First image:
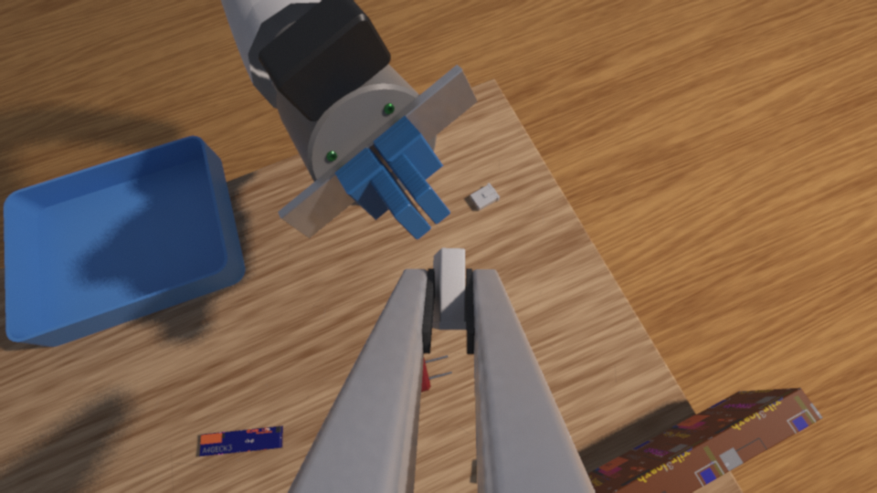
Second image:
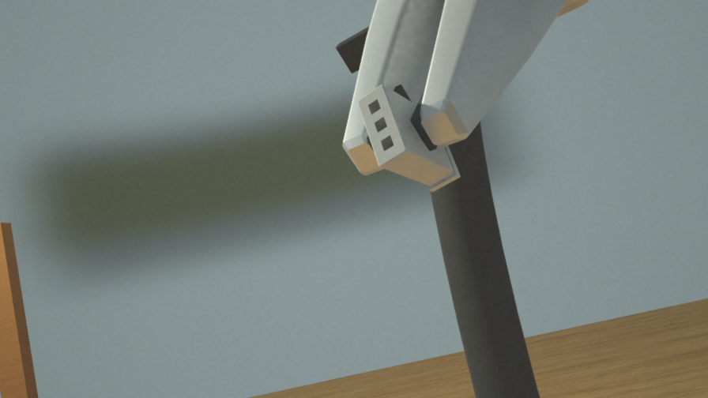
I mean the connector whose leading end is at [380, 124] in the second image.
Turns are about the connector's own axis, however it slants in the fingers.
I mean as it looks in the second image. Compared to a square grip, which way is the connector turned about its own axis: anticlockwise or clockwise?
Anticlockwise
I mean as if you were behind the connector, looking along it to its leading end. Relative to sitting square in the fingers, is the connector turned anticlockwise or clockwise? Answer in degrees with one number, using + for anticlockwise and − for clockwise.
-11
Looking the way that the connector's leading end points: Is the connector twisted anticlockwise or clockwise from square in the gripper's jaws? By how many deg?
Clockwise, 11 degrees
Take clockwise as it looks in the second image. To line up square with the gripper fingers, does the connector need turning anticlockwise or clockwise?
Clockwise
